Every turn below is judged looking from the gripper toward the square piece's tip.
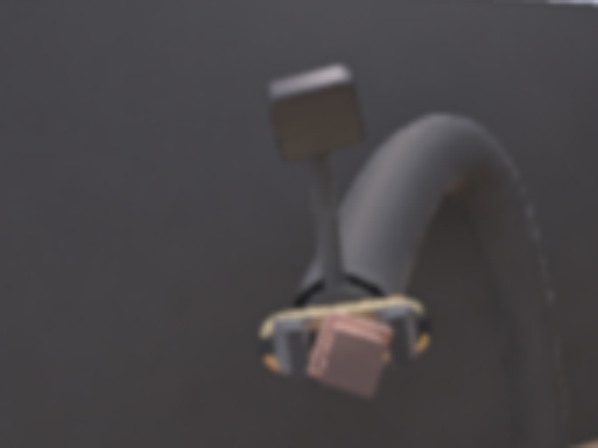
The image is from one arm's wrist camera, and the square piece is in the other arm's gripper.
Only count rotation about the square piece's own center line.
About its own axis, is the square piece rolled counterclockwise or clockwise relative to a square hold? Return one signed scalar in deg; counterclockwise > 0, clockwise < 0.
25

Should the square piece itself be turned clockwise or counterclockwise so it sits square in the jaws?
clockwise
